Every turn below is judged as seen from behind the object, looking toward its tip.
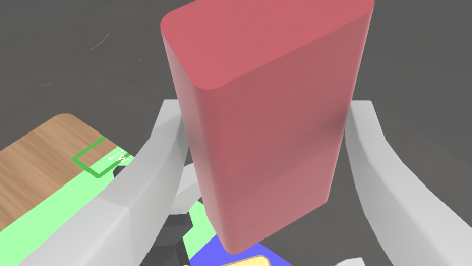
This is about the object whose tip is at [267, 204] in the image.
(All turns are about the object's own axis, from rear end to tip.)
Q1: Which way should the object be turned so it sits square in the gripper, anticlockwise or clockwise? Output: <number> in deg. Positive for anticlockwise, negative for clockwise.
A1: -30.7
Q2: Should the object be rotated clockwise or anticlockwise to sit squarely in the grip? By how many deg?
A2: 30.7° clockwise
